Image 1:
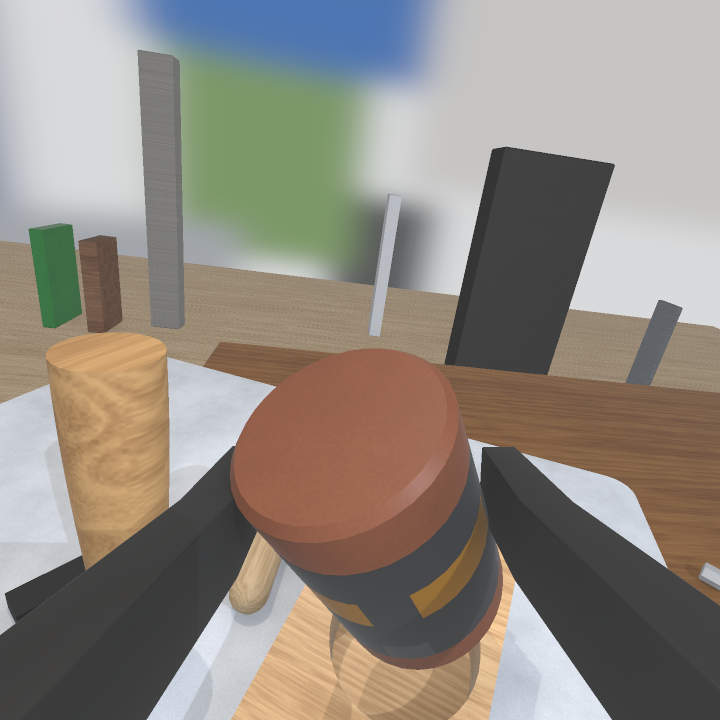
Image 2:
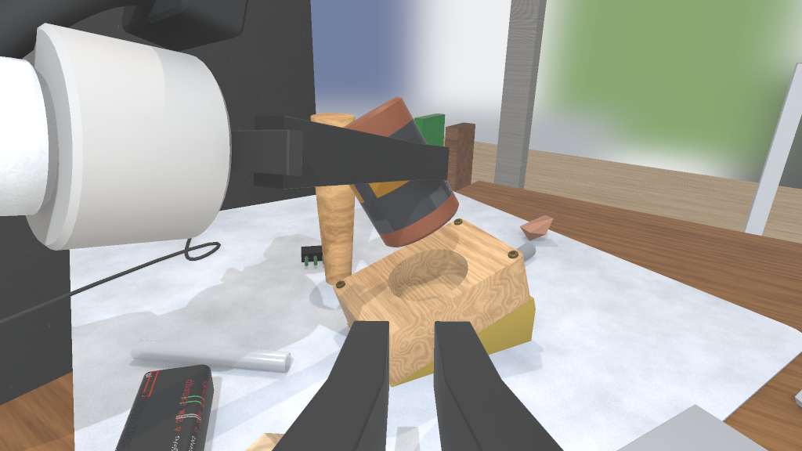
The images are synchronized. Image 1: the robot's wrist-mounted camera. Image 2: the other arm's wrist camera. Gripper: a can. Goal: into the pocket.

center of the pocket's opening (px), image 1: (404, 634)
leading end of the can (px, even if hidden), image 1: (418, 574)
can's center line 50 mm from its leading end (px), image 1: (370, 485)
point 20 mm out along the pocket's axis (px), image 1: (407, 611)
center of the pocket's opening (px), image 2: (427, 273)
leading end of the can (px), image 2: (422, 225)
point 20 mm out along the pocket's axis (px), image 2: (419, 248)
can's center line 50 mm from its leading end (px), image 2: (382, 154)
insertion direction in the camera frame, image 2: [0.26, 0.84, 0.48]
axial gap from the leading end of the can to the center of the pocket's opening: 35 mm
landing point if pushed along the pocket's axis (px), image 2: (435, 269)
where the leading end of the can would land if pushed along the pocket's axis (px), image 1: (410, 618)

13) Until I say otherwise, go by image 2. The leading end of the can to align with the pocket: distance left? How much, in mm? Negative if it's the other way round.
6

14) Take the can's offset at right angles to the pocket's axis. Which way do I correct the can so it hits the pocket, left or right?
left

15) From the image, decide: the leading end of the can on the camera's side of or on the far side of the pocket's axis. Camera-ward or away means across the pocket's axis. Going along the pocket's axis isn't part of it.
far side

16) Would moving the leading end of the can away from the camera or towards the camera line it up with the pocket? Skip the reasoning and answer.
towards

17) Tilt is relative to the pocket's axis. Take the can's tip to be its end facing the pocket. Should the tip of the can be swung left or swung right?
It should be swung left.

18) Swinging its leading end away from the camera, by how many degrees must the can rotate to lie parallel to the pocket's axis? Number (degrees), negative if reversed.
13

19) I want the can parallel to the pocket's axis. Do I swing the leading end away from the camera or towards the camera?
away

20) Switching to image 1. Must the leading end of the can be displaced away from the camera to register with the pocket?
no

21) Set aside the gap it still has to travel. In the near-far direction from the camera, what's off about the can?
It's too far from the camera.
